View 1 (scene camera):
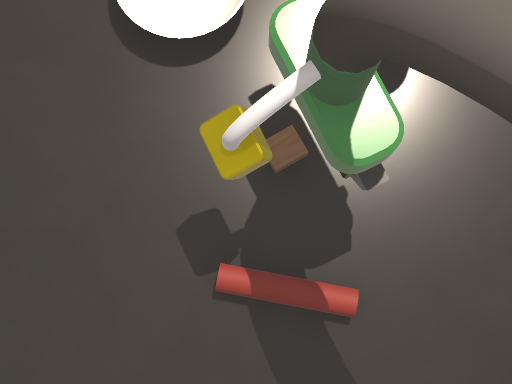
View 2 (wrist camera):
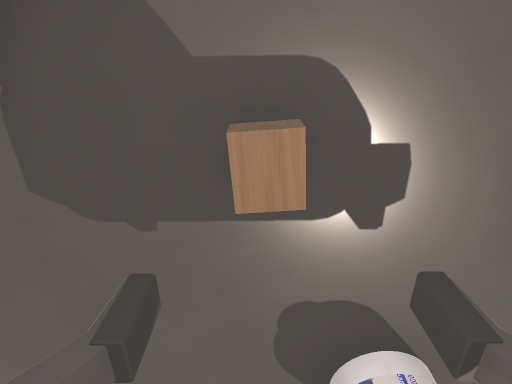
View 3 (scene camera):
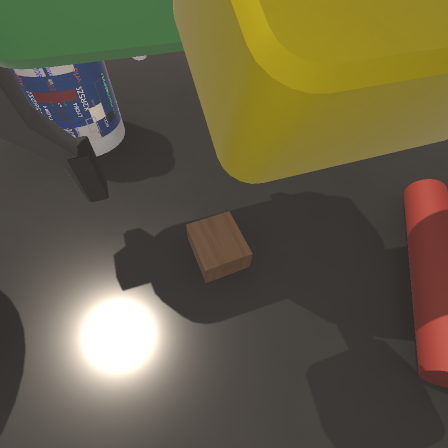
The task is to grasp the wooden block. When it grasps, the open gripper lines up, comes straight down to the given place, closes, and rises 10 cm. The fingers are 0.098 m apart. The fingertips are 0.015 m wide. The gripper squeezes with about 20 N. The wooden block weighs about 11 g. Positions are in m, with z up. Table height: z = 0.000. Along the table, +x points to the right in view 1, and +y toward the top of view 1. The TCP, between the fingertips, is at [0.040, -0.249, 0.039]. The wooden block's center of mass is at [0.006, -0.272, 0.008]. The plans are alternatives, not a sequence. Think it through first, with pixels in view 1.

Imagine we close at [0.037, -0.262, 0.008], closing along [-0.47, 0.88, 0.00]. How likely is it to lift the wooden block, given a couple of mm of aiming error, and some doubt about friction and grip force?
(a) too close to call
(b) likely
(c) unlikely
Open fingertips: [291, 95] and [341, 183]
Their height above the table: 0.008 m
Way in: clear.
Between the pads: nothing. They close 0.006 m to the side of it.
Answer: c

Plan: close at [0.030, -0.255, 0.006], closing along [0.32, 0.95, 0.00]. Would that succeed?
Open fingertips: [291, 180] and [324, 85]
Their height above the table: 0.006 m
Way in: clear.
The fingers overlap it by 0.010 m from their tips.
They meet a corner or a slope.
That's too steep for friction to hold.
Answer: No
